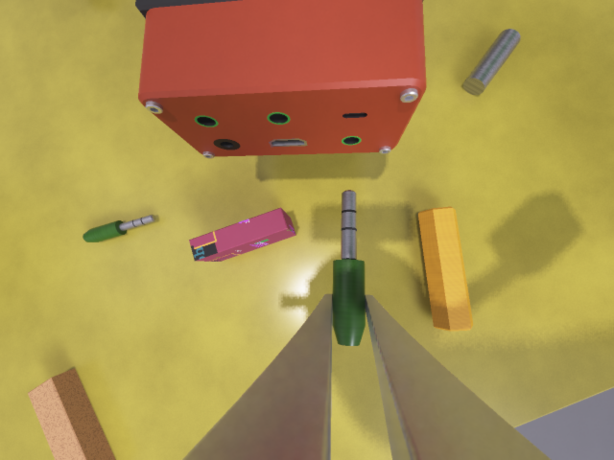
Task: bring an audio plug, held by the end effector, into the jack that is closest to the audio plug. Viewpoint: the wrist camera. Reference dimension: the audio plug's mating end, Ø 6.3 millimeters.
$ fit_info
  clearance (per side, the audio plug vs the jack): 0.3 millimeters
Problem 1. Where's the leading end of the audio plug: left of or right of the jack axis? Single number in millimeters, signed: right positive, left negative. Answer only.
-1.2
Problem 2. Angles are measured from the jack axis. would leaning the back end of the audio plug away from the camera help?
yes
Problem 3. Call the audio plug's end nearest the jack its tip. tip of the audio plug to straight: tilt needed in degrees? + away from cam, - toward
-6°
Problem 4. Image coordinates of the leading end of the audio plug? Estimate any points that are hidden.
(348, 191)
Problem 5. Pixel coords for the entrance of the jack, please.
(351, 140)
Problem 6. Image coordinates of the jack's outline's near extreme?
(351, 137)
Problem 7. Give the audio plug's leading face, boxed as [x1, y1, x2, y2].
[343, 189, 354, 193]
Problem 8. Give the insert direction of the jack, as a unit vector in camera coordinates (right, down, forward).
[0.01, -0.99, 0.13]
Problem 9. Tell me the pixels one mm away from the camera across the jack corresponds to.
1.0
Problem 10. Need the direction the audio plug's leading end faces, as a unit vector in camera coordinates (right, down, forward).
[0.04, -0.97, 0.23]
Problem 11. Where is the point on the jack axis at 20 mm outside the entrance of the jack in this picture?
(351, 184)
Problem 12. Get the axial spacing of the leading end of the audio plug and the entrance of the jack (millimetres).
23.1 mm
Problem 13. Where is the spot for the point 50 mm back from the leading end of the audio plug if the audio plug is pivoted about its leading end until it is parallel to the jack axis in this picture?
(349, 311)
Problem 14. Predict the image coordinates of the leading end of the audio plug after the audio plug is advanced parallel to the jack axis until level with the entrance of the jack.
(348, 140)
